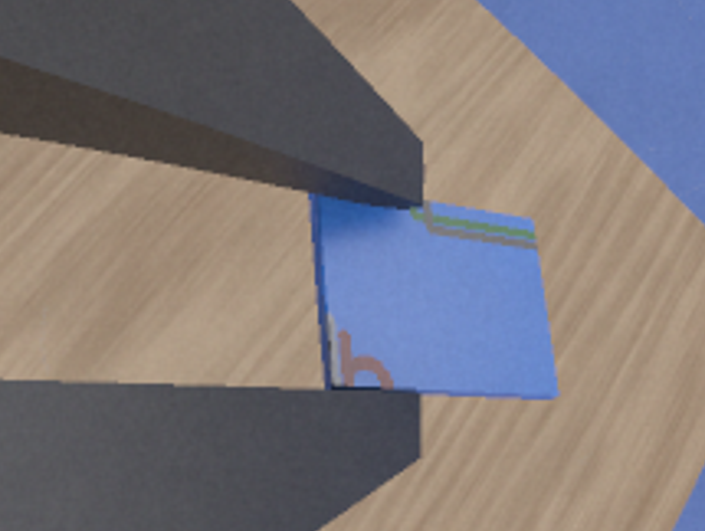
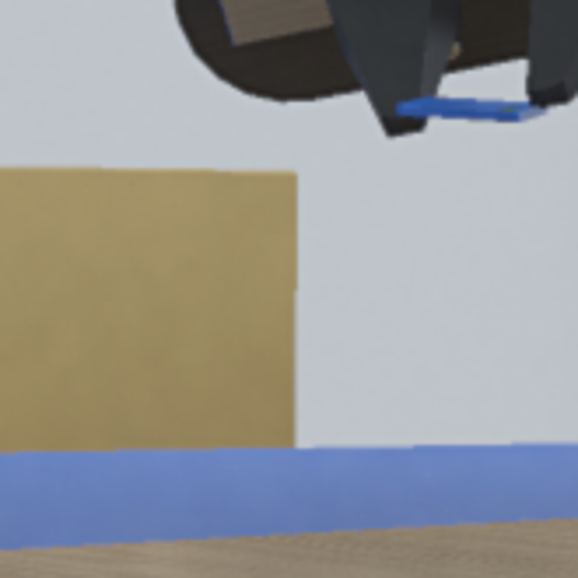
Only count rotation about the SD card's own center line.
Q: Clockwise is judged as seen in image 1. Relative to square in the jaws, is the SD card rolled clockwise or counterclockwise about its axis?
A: Counterclockwise
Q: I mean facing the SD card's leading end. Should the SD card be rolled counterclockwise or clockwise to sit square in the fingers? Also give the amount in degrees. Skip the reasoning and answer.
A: 14.4 deg counterclockwise
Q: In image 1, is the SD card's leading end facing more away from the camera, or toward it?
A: Away
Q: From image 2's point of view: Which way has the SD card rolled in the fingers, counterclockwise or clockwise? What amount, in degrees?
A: 14.4 deg clockwise
